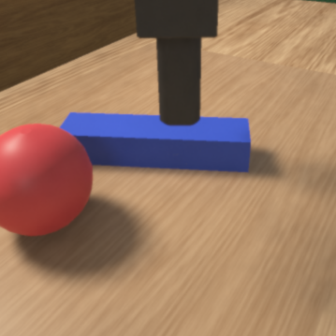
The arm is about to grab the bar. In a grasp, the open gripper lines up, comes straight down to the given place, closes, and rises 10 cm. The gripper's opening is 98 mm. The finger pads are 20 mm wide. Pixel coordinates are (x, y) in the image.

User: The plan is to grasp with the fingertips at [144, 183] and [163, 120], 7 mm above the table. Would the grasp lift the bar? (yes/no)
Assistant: yes
